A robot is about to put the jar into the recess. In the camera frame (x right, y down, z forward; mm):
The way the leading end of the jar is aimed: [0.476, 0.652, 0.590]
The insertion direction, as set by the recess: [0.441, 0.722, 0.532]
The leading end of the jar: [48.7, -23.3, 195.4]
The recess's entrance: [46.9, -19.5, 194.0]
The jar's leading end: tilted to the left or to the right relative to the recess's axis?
right
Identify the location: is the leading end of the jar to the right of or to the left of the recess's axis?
right
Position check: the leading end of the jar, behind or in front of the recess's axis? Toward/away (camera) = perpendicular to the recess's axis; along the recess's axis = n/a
behind
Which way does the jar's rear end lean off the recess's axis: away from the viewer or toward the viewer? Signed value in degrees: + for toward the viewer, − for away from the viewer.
5
